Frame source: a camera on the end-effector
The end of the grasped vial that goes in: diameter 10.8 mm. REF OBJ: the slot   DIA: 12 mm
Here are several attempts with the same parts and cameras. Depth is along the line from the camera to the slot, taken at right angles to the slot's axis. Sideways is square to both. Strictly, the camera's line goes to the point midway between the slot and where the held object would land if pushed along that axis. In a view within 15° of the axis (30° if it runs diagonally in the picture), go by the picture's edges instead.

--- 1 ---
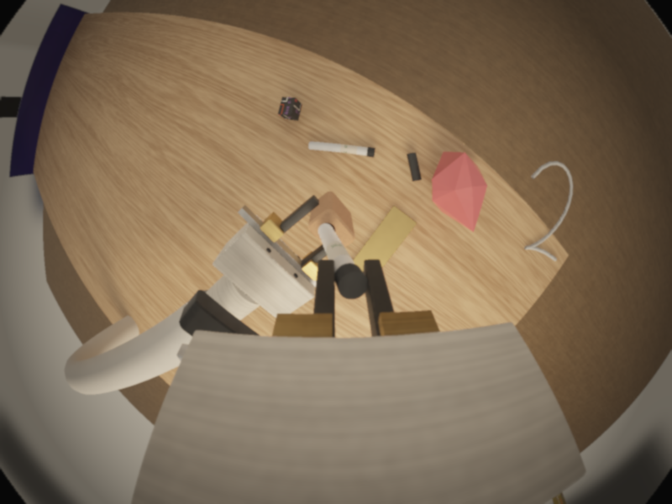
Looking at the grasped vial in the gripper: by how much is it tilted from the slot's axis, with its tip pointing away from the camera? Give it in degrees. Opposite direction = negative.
10.7
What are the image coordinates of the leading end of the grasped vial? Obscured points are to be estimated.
(325, 230)

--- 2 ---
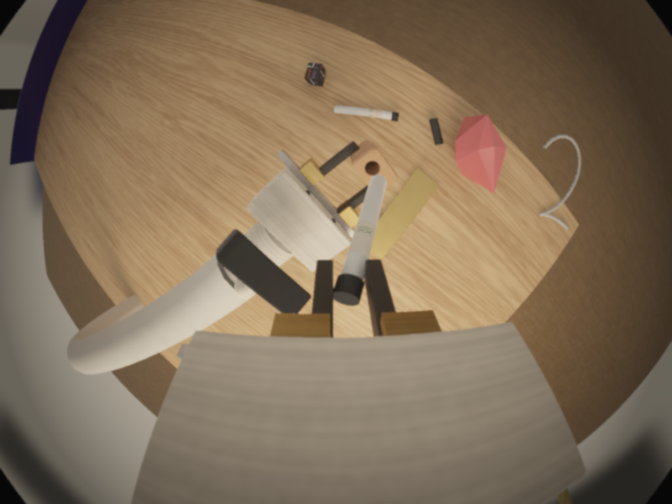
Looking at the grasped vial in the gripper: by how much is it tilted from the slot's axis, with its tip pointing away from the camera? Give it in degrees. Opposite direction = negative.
-8.4
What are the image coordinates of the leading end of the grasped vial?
(378, 180)

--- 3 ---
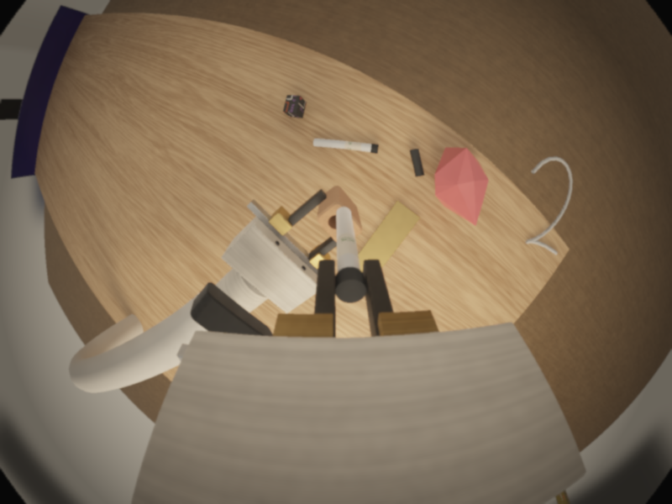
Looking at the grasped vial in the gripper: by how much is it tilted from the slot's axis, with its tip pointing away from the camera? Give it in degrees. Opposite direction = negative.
0.0
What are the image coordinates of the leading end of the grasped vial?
(343, 213)

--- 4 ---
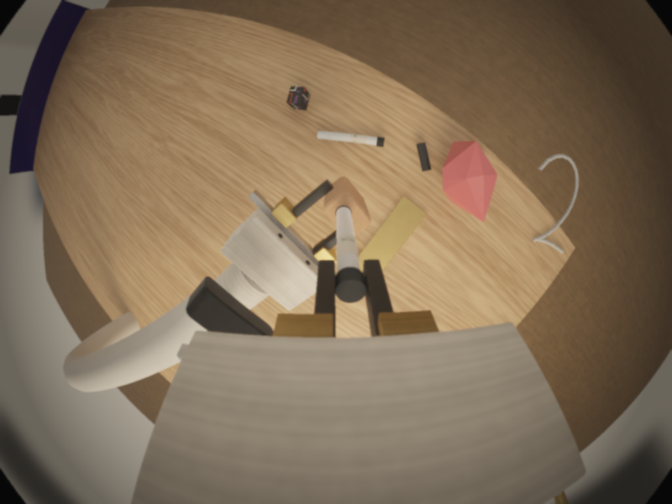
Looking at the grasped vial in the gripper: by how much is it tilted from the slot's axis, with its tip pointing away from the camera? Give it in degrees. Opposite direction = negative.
0.0
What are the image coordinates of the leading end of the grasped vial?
(343, 213)

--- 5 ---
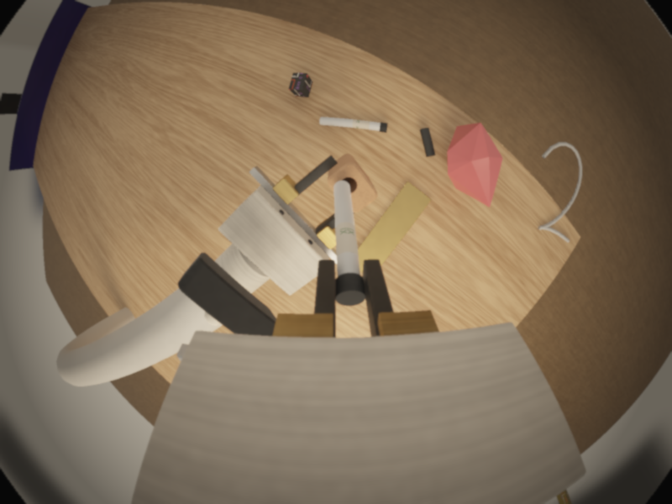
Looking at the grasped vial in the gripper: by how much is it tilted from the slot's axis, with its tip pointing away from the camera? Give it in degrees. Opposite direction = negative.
-17.6
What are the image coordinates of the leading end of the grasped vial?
(341, 186)

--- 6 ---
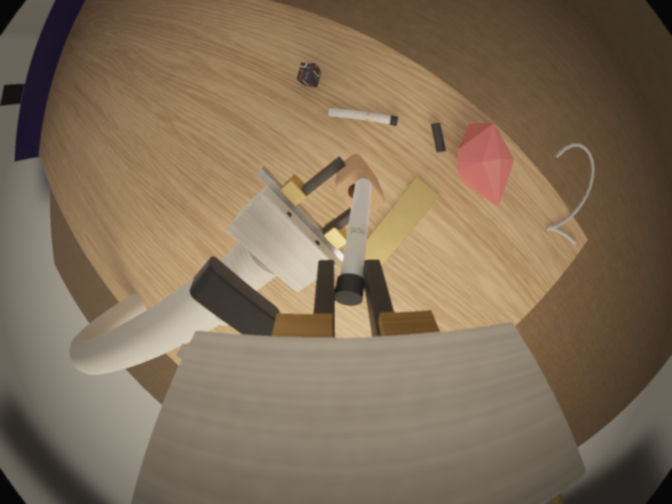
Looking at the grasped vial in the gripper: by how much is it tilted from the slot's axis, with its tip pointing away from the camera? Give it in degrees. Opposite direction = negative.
-13.0
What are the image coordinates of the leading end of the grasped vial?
(363, 184)

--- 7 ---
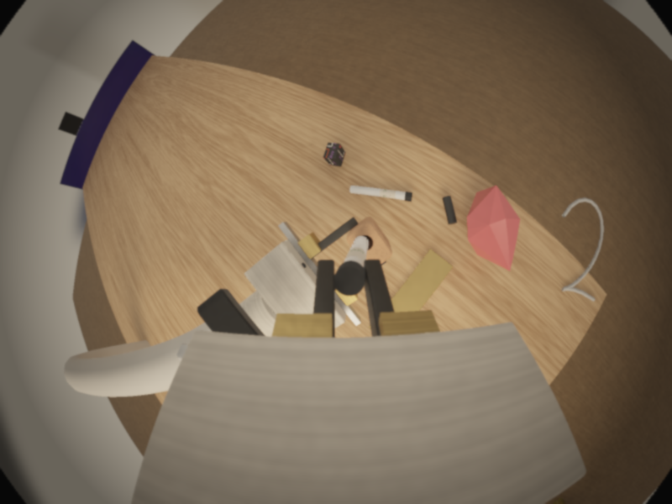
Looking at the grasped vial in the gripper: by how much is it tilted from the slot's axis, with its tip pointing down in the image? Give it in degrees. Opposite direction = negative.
0.0
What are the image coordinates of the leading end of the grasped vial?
(361, 242)

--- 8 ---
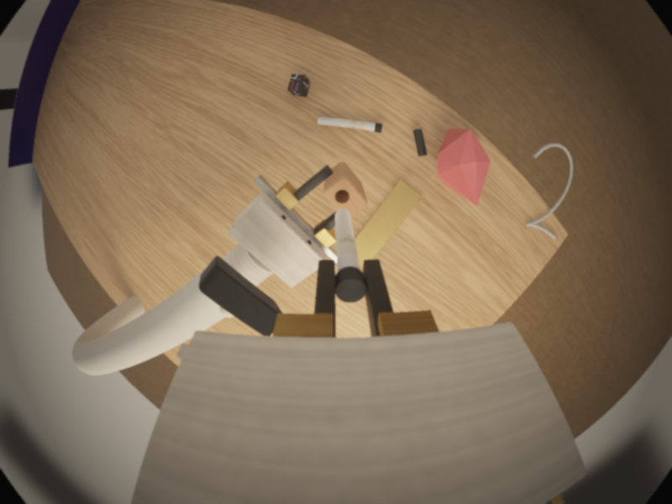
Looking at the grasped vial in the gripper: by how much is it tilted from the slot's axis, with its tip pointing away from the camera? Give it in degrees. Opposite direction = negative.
5.4
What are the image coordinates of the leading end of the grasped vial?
(342, 215)
